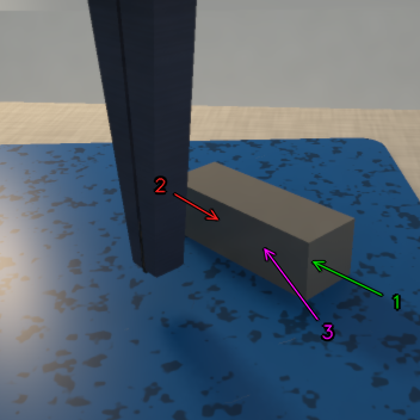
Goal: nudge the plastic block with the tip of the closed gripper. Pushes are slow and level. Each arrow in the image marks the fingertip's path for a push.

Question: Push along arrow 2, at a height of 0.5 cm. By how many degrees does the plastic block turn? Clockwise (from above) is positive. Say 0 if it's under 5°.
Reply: 0
